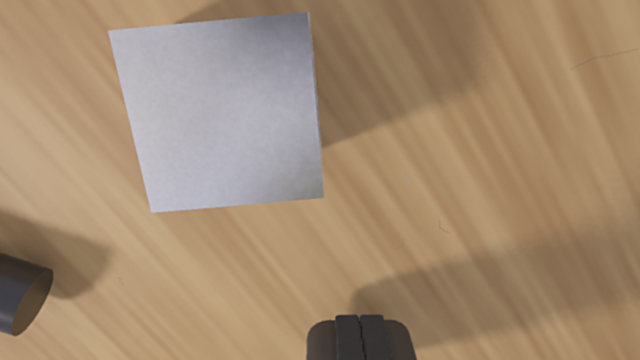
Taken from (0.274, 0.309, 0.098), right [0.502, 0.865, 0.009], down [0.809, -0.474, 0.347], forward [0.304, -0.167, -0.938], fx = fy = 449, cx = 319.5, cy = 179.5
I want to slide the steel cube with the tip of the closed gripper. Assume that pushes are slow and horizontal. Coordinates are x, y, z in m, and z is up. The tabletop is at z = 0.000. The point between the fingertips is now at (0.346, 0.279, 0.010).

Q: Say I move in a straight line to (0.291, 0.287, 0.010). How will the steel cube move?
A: It slides along with almost no turn.
